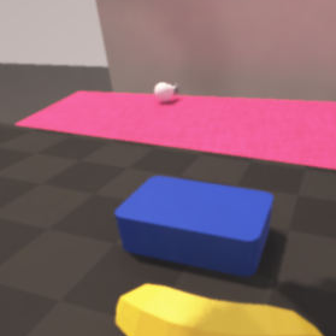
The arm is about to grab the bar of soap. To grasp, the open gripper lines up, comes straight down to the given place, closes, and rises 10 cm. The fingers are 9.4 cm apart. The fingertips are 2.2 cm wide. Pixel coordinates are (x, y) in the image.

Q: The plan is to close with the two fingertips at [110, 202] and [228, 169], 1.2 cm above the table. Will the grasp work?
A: No.
